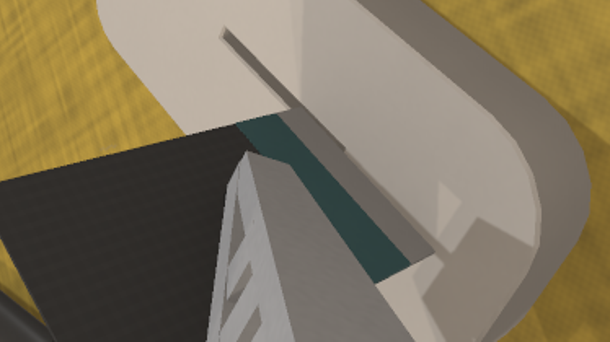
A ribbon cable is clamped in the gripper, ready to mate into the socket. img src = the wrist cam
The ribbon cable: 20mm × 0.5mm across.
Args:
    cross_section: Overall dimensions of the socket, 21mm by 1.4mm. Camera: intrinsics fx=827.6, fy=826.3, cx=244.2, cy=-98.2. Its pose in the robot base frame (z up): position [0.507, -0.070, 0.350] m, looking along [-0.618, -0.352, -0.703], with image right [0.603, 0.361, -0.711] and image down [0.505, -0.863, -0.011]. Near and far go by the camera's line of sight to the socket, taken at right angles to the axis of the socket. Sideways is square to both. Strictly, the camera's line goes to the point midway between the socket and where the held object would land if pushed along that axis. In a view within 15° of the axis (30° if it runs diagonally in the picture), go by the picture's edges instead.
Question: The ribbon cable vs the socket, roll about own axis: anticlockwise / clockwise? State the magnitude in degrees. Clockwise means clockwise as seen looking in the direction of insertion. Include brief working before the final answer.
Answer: Across its tip, its midline runs from (302, 110) to (431, 249)
Matched to the socket, that would run from (301, 112) to (432, 247)
So it's rolled about 2° clockwise
Answer: 2° clockwise
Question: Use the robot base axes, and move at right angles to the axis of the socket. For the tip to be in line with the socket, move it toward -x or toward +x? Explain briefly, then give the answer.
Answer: Move toward the bottom of the picture ≈ -10.9 mm, along [0.80, -0.61, 0.00]
Move away from the viewer ≈ 8.6 mm, along [-0.61, -0.80, 0.00]
x: -10.9 × 0.8 + 8.6 × -0.61 = -14.0 mm
Answer: -x
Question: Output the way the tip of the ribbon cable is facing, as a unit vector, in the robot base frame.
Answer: [0.00, 0.00, -1.00]
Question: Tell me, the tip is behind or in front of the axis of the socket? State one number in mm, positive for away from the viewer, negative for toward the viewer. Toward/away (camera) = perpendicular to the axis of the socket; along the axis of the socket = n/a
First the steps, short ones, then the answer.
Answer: Tip at (362, 175), socket at (277, 89)
Gap along the axis ≈ 0.1 mm
Pushed straight in, it lands at (363, 174)
Its miss has a component of 59.1 px toward the viewer
Scale that way ≈ 6.9 px/mm
Offset = 59.1 / 6.9 = 8.6 mm
Answer: -8.6
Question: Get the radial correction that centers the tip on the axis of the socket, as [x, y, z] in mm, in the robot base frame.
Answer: [-13.8, -0.2, 0.0]
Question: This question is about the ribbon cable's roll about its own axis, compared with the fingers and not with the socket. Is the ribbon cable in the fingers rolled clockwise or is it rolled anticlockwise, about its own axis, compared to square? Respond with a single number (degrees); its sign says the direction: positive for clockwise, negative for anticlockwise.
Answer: 0
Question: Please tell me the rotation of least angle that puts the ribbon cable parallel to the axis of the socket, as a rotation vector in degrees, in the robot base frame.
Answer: [0, 0, 0]
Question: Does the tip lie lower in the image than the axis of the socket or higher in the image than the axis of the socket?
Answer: Lower
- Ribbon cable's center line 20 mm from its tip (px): (218, 227)
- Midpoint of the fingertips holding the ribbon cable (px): (244, 201)
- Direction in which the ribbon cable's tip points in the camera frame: [0.71, 0.01, 0.70]
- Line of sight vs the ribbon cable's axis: 41°
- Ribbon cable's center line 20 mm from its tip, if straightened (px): (218, 227)
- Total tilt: 0°
